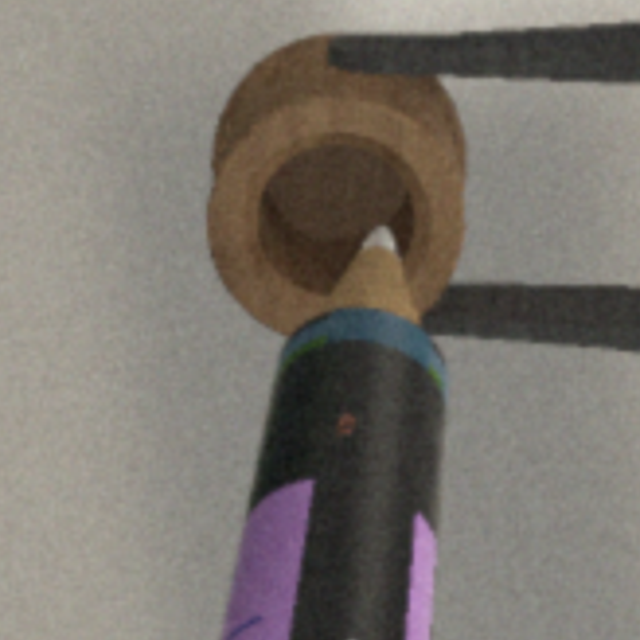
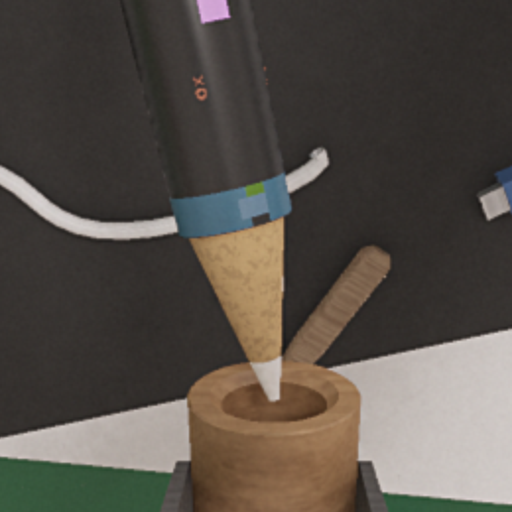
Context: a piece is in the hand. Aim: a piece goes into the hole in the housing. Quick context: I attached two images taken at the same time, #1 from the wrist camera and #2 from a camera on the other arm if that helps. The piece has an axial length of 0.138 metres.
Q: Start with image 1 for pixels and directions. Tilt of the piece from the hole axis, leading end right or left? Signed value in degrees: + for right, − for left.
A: 4
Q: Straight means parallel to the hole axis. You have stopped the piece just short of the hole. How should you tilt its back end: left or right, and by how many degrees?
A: Right, 4°
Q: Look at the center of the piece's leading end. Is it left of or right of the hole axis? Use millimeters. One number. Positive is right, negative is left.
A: 5.6
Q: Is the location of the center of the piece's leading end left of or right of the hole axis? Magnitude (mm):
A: Right, 5.6 mm
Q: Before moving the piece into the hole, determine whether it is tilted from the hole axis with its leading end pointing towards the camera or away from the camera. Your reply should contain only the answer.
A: Towards
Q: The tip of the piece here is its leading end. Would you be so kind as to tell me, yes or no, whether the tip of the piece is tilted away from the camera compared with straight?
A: No
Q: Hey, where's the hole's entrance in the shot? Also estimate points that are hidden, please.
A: (335, 227)
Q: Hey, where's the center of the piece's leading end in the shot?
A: (381, 232)
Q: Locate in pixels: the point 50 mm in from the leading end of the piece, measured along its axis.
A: (346, 497)
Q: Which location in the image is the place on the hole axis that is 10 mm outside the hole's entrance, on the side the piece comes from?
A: (333, 255)
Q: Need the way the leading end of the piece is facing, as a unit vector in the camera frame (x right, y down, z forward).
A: [0.13, -0.64, 0.76]
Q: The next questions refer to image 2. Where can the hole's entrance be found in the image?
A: (274, 393)
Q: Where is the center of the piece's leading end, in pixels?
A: (274, 398)
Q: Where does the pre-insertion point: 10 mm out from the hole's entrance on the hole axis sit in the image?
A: (274, 341)
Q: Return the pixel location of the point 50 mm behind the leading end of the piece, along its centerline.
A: (206, 91)
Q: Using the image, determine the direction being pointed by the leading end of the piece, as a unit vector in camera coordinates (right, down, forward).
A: [0.20, 0.89, 0.41]
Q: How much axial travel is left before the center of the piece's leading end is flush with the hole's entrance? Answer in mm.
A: 1.6 mm
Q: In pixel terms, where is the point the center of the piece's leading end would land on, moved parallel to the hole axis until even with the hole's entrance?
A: (274, 407)
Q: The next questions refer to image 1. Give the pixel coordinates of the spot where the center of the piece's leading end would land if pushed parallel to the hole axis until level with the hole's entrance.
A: (381, 228)
